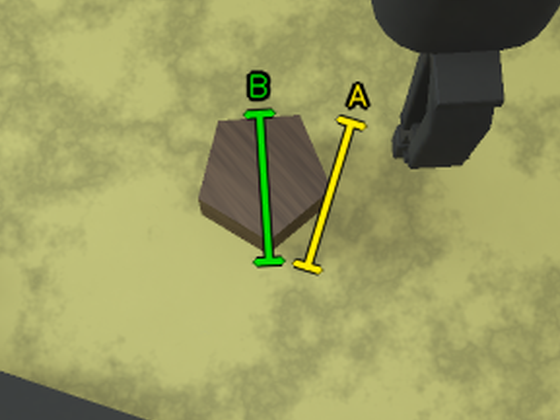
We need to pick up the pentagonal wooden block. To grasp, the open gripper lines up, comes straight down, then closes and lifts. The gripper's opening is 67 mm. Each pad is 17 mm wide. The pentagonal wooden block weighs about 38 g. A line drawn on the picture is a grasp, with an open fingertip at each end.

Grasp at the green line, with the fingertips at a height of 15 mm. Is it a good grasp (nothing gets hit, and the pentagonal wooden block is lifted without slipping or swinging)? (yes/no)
yes
